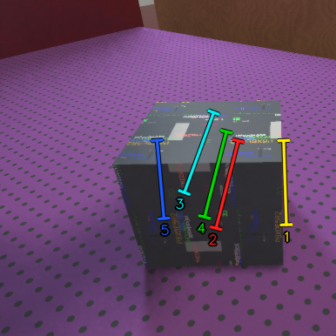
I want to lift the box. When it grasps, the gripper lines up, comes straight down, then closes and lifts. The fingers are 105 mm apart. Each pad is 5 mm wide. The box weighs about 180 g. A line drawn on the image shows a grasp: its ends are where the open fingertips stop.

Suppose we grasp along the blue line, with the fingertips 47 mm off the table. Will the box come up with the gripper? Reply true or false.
false
